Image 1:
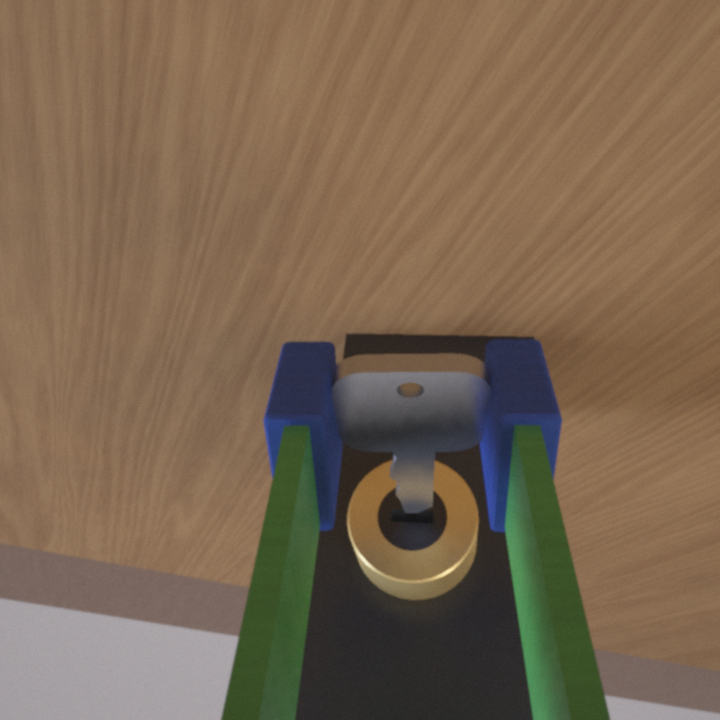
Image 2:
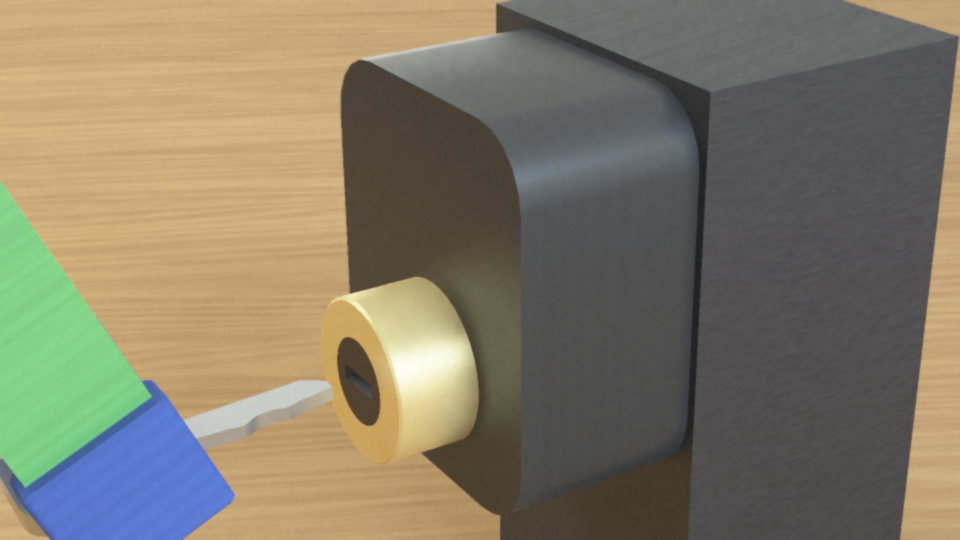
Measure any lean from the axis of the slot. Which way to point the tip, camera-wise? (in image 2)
Away from the camera.

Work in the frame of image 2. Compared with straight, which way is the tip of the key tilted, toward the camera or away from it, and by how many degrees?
Toward the camera, 4°

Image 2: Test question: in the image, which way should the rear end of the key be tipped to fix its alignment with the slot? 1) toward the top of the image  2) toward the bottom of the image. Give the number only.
1
